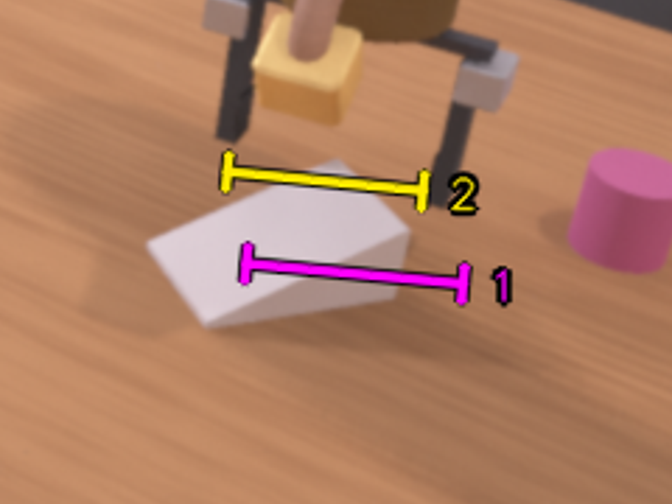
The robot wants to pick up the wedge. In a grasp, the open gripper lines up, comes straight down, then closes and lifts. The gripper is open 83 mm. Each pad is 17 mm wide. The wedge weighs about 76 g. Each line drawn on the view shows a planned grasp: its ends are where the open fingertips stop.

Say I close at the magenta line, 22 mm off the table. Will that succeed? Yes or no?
No
